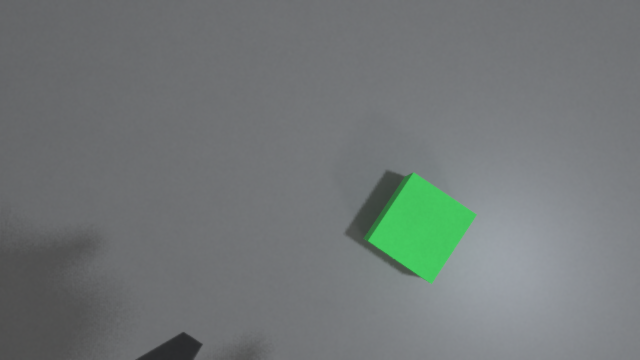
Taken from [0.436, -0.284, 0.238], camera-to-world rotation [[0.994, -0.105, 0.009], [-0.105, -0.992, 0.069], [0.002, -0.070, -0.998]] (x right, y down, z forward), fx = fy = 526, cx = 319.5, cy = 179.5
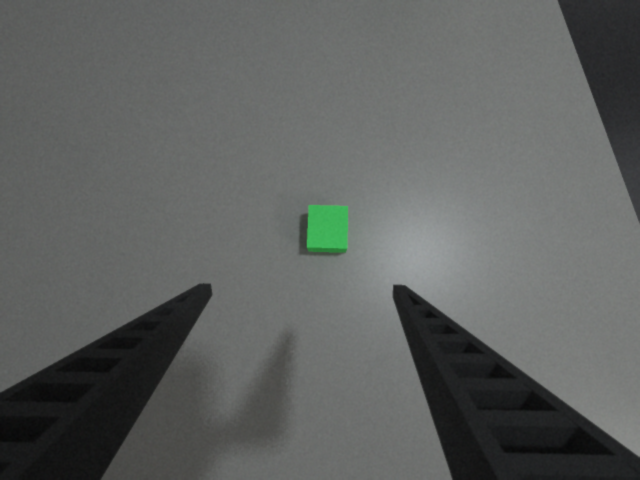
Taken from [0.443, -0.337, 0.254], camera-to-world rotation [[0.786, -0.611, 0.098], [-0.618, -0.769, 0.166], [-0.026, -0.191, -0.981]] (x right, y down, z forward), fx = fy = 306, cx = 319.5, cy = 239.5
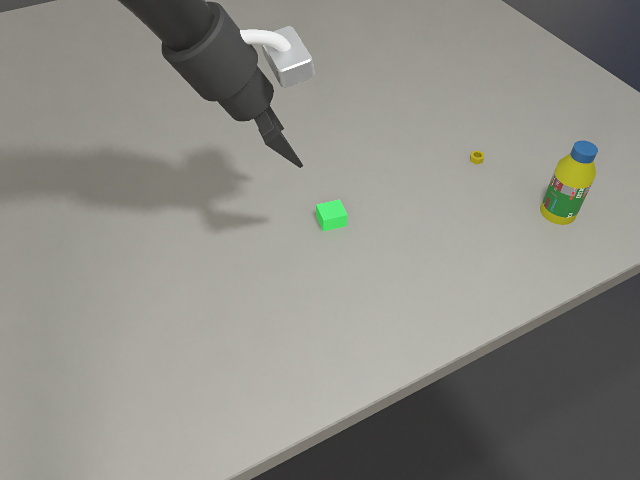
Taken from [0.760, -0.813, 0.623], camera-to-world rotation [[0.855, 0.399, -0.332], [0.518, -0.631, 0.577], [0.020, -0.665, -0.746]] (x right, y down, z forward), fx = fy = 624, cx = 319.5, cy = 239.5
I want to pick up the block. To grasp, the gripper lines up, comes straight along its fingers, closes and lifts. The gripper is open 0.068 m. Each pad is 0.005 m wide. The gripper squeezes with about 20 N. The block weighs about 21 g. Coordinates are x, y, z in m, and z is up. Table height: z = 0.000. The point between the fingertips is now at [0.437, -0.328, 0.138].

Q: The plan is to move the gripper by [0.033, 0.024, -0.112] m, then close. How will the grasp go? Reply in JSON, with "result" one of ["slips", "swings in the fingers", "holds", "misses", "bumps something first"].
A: {"result": "misses"}

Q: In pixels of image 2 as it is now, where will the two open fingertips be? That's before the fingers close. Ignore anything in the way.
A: [284, 242] and [374, 242]

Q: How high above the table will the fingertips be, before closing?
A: 0.025 m

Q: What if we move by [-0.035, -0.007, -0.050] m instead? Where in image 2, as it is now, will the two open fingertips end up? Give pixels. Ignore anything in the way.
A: [200, 345] and [330, 346]

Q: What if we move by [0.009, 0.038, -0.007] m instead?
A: [184, 205] and [345, 205]

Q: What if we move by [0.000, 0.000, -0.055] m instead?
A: [248, 292] and [371, 293]
